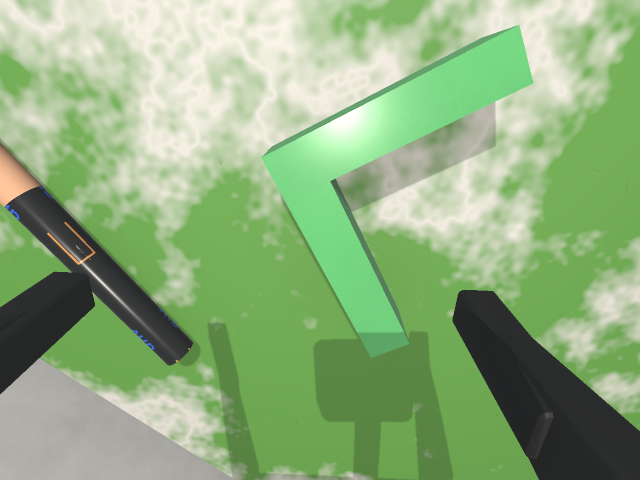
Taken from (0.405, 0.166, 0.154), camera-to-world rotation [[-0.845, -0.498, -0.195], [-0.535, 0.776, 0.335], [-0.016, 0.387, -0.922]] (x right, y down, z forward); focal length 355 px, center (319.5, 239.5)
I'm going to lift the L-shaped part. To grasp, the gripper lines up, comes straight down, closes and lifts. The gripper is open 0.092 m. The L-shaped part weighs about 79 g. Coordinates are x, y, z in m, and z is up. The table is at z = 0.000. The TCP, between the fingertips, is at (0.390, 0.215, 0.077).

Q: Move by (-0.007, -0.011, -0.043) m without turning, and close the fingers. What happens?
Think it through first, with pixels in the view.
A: Open fingertips: (194, 216) and (449, 227)
Their height above the table: 0.034 m
Way in: clear.
Between the pads: nothing. They close 0.006 m short of it.
Answer: The fingers miss it, and close on air.

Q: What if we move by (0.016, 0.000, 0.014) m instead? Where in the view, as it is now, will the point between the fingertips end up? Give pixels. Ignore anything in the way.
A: (196, 297)

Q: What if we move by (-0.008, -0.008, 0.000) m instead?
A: (318, 290)

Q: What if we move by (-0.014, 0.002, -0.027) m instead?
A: (319, 278)

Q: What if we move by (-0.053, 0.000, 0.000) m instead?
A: (435, 384)
